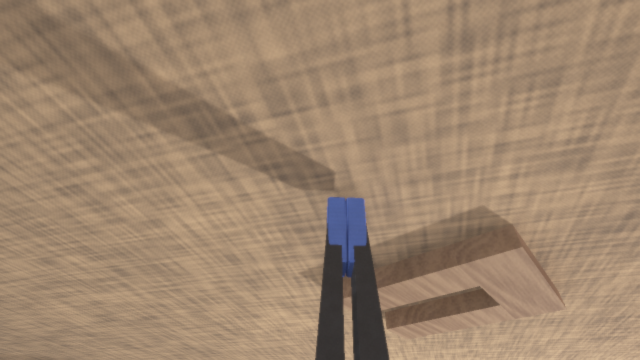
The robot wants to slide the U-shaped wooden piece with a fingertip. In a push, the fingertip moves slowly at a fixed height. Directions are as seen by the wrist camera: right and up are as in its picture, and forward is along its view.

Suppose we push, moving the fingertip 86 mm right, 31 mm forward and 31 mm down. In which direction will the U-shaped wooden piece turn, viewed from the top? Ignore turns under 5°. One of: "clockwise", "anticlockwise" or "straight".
clockwise

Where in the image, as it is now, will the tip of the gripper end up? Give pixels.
[508, 262]
